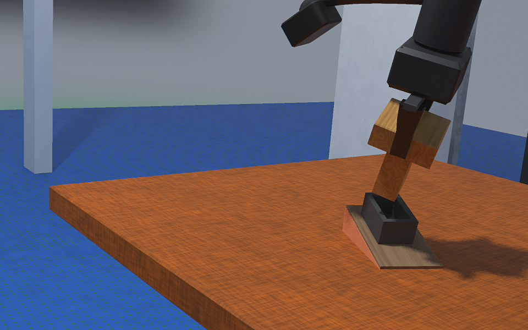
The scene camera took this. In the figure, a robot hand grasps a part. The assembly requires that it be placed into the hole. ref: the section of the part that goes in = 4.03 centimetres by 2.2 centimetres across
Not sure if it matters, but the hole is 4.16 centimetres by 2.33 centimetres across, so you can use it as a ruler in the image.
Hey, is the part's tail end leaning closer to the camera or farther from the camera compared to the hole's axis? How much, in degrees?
closer, 8 degrees
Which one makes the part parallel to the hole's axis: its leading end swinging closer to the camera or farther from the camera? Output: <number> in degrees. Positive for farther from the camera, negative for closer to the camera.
-8
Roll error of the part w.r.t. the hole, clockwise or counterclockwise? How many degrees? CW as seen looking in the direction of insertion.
clockwise, 34 degrees
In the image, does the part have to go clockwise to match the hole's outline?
No.
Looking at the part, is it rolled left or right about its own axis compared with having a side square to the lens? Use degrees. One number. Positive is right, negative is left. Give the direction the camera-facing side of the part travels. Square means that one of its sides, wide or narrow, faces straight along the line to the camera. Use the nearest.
-4
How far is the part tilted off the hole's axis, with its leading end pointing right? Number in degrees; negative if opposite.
-6
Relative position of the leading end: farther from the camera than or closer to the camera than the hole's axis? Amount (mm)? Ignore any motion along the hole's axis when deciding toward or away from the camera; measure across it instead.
closer, 2.2 mm
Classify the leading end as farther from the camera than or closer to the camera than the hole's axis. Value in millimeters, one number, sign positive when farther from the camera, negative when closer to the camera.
-2.2
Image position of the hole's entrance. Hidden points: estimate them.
[391, 206]
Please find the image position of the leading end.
[388, 186]
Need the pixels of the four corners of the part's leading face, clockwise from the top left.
[383, 170], [405, 180], [394, 201], [371, 192]
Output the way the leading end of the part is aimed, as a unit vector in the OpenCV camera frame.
[-0.19, 0.79, 0.58]
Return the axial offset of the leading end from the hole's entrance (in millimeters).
21.9 mm
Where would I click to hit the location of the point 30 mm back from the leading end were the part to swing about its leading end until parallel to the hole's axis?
[395, 157]
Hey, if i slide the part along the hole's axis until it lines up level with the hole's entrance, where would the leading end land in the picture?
[384, 206]
